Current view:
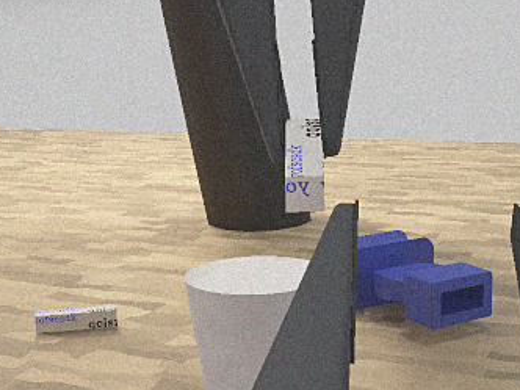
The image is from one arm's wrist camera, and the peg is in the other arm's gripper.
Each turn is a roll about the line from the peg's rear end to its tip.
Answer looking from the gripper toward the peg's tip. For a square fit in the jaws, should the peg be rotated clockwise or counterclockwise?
clockwise

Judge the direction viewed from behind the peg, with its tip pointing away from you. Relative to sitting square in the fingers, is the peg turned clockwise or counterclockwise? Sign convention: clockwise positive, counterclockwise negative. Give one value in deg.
-5

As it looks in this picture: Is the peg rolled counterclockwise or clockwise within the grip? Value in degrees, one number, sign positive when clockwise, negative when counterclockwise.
5
